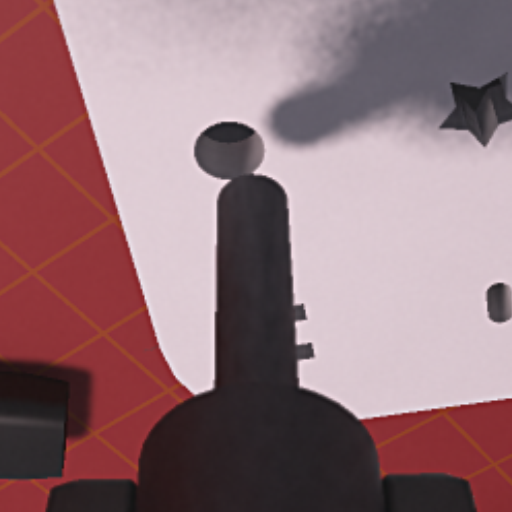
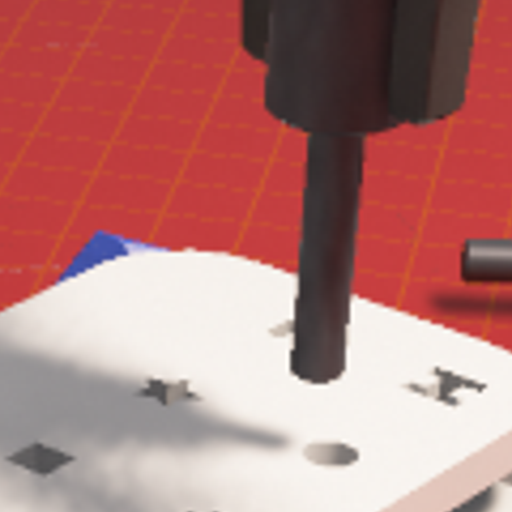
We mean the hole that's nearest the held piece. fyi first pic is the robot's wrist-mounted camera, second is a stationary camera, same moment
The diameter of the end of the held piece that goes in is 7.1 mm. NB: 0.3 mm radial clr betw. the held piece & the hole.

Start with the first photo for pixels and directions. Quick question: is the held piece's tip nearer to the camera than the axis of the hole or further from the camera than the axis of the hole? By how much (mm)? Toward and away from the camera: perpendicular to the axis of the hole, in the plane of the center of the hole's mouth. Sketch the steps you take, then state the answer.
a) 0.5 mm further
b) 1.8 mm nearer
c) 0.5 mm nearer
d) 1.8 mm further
The first photo: tip at (252, 200), hole at (229, 151)
The second photo: tip at (316, 372), hole at (330, 453)
Let g be the gap along the axis, d the offset away from the first photo's camera, and s the offset to the right in the first photo
s ≈ 2.2 mm
In the first photo it looks 5.0 mm out along the axis: 0.57 g + 0.82 d - 0.01 s = 5.0
In the second photo it looks 10.2 mm out along the axis: 0.89 g + 0.34 d + 0.3 s = 10.2
Solving: g = 11.4 mm, d = -1.8 mm
Answer: b
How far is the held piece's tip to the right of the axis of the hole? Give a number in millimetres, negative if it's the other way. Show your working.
Tip at (252, 200), hole at (229, 151)
Gap along the axis ≈ 11.5 mm
Pushed straight in, it lands at (249, 136)
Its miss has a component of 20.9 px to the right
Scale that way ≈ 9.38 px/mm
Offset = 20.9 / 9.38 = 2.2 mm
Answer: +2.2
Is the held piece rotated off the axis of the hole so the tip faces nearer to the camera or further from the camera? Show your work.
If it were straight, the held piece would be seen about 37° from end-on
It's seen about 35° from end-on
Its back end leans 37 - 35 = 2° nearer to the camera, so its tip points further from the camera
Answer: Further
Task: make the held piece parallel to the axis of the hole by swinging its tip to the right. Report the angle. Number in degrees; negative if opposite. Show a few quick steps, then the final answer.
Tip at (252, 200)
30 mm back along its center line: (257, 410)
If it were straight, that would be at (261, 421)
The difference has a component of 3.7 px to the left
At about 12.29 px/mm, that's 3.7 / 12.29 = 0.3 mm
Its back end leans asin(0.3 / 30) = 1° that way, so its tip points to the right
Answer: -1
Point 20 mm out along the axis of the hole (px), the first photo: (231, 271)
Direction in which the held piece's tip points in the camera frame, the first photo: [0.01, -0.57, 0.82]
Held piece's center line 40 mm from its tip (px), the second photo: (341, 78)
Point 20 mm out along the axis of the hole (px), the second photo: (346, 314)
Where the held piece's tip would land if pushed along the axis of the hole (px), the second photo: (308, 451)
